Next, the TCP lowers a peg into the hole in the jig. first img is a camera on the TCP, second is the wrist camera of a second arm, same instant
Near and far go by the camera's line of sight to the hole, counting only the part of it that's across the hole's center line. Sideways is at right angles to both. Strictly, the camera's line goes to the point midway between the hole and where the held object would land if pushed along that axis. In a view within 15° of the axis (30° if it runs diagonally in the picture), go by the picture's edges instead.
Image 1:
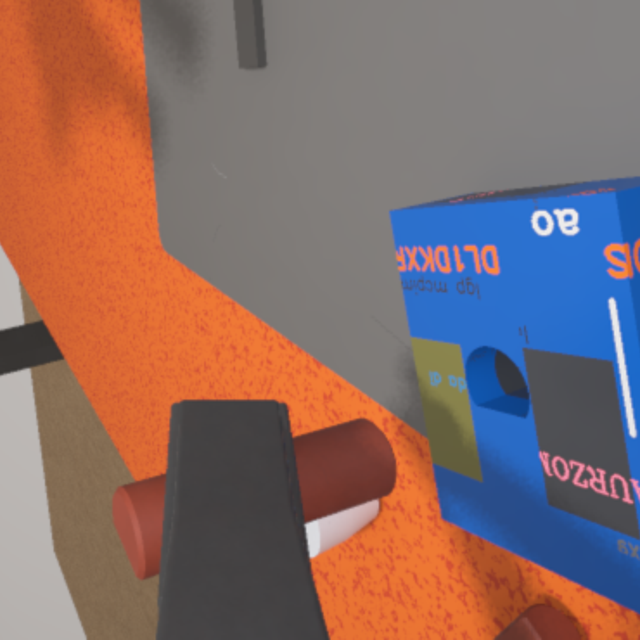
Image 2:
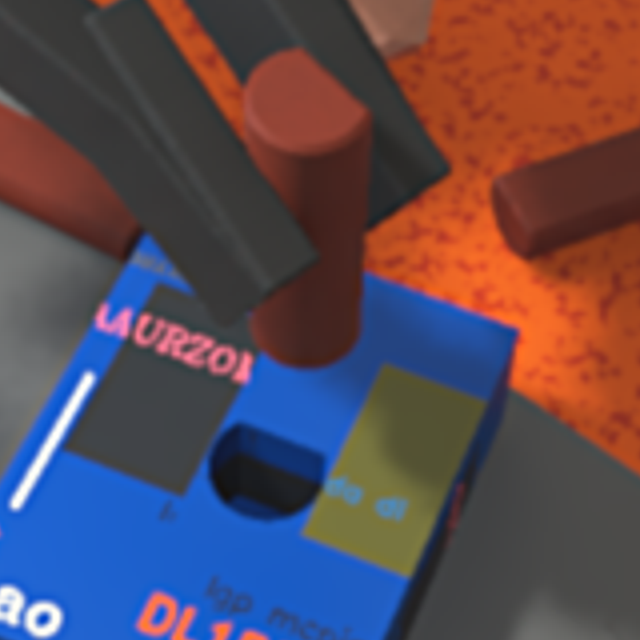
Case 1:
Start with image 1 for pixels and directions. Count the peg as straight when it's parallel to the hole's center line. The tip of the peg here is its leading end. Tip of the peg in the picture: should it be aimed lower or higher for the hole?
higher
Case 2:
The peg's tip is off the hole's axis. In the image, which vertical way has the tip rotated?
Down
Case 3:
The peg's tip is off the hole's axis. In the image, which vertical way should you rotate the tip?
Up
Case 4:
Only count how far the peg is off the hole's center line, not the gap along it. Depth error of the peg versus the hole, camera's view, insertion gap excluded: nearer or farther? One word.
farther
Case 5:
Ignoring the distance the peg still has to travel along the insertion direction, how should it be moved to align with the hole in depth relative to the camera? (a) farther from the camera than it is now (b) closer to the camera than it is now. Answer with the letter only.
b
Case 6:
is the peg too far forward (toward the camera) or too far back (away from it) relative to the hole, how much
too far back, 4.4 mm
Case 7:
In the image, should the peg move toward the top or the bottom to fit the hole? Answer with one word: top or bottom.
top
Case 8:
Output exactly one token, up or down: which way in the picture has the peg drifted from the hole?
down
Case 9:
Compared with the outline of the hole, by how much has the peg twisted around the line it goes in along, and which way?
Clockwise, 26.5°.
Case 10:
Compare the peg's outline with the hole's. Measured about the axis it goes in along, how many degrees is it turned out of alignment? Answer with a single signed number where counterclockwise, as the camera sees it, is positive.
-26.5 degrees
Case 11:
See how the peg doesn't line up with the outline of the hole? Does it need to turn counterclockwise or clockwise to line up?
counterclockwise
